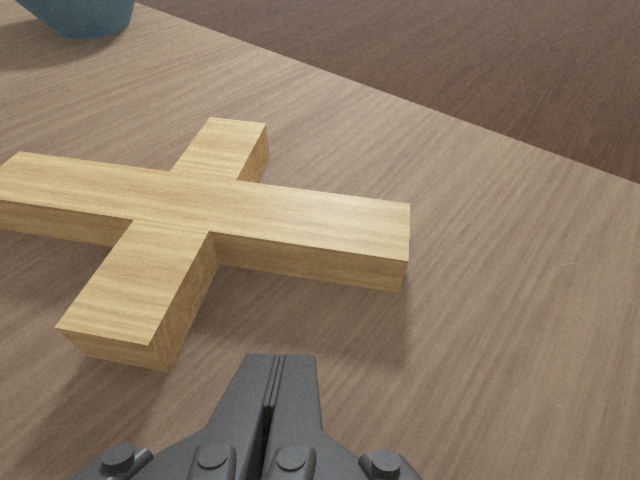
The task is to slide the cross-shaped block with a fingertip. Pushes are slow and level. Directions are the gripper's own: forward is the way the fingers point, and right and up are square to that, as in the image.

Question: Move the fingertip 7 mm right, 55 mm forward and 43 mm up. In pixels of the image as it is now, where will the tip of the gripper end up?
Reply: [312, 209]

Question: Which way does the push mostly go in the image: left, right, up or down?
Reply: up

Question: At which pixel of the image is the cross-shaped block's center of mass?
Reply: [194, 216]

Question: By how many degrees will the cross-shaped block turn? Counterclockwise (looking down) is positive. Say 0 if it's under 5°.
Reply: 20
